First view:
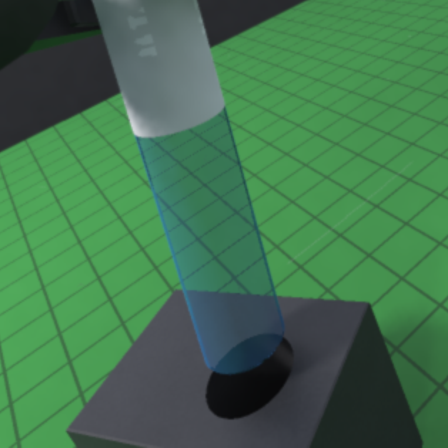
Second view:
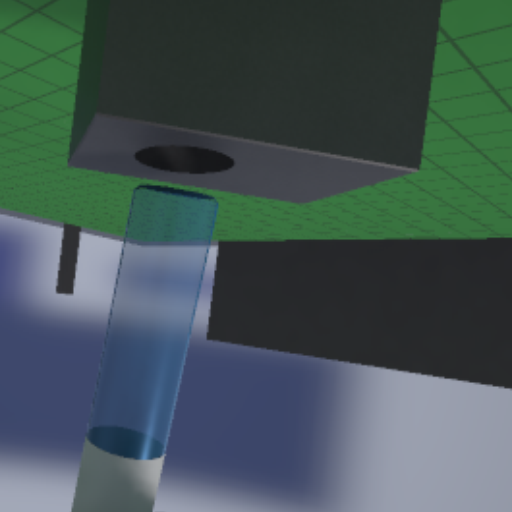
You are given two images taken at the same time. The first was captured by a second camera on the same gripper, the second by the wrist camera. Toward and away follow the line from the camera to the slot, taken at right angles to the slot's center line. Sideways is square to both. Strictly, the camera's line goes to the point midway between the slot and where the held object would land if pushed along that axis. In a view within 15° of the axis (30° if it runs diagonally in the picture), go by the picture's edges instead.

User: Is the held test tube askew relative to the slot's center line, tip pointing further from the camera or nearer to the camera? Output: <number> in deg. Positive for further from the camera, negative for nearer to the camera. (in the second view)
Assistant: -7
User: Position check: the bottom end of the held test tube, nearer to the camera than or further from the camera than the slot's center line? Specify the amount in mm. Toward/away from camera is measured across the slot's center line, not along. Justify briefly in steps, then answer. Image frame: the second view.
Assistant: The second view: tip at [176, 192], slot at [183, 160]
The first view: tip at [246, 344], slot at [250, 373]
Let g be the gap along the axis, d the offset away from the second view's camera, and s the offset to the right in the second view
s ≈ -0.6 mm
In the second view it looks 5.9 mm out along the axis: 0.96 g + 0.26 d = 5.9
In the first view it looks 1.7 mm across the axis (right is positive): 0.58 d - 0.82 s = 1.7
Solving: g = 5.6 mm, d = 2.1 mm
Answer: 2.1 mm further
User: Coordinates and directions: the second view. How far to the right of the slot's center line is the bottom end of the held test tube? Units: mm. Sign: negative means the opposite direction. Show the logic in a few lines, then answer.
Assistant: Tip at [176, 192], slot at [183, 160]
Gap along the axis ≈ 5.5 mm
Pushed straight in, it lands at [180, 163]
Its miss has a component of 3.1 px to the left
Scale that way ≈ 5.37 px/mm
Offset = 3.1 / 5.37 = 0.6 mm
Answer: -0.6
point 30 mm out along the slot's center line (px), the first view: [194, 260]
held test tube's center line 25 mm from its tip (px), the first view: [215, 237]
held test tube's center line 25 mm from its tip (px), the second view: [150, 319]
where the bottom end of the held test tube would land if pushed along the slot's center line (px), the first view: [255, 363]
